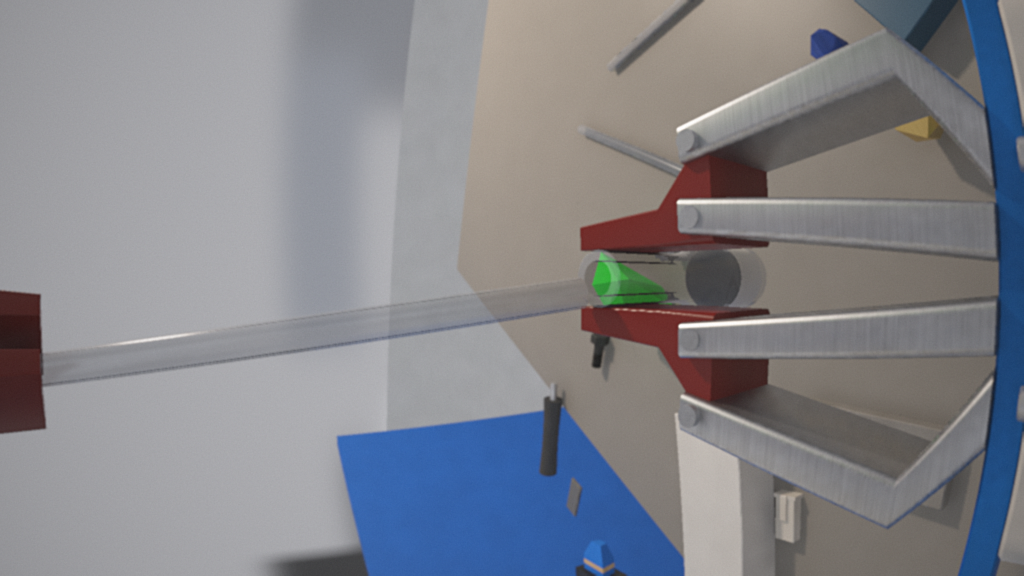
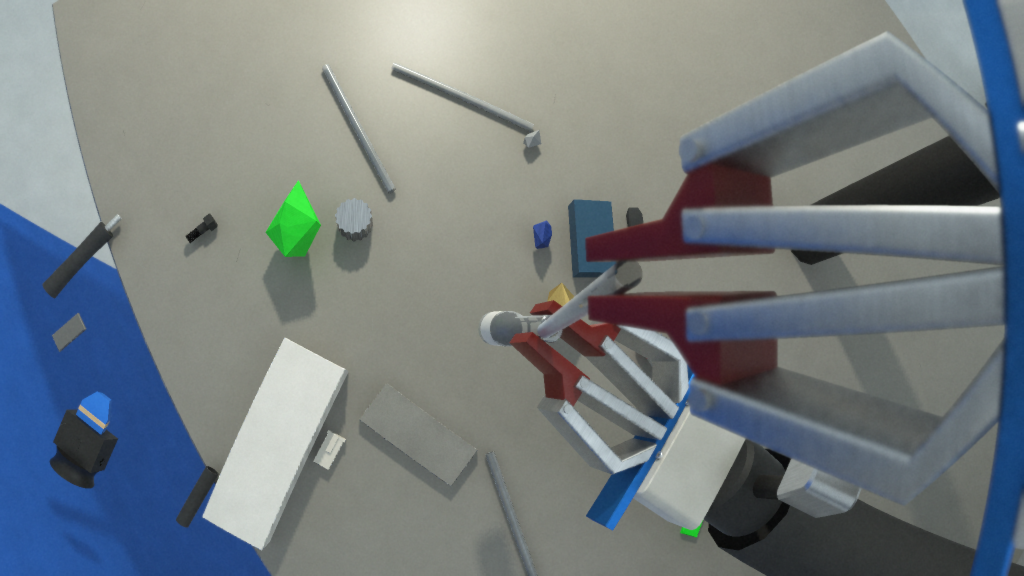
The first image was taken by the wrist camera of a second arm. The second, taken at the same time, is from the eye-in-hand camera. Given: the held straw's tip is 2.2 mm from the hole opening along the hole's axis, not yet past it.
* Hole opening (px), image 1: (597, 278)
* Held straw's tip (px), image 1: (581, 293)
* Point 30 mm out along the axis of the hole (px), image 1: (492, 279)
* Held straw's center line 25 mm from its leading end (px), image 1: (478, 308)
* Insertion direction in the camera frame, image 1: [0.78, -0.02, 0.62]
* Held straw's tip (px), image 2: (544, 330)
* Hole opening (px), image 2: (551, 328)
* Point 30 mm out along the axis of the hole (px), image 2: (584, 329)
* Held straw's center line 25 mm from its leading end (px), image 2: (553, 324)
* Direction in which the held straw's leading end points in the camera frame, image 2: [-0.09, 0.17, 0.98]
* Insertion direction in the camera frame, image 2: [-0.42, 0.06, 0.91]
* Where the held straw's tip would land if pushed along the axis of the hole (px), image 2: (542, 330)
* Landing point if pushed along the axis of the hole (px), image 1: (587, 292)
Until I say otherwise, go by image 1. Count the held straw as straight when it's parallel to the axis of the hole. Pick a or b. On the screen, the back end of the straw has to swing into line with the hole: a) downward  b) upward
b
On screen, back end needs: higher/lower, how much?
Higher, 6.3°
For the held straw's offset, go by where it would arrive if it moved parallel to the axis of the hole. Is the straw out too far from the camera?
Yes
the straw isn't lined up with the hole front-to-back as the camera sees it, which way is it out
back, away from the camera
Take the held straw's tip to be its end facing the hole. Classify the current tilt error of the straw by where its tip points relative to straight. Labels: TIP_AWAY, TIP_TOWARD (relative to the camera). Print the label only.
TIP_TOWARD
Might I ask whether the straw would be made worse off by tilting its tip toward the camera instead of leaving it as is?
Yes
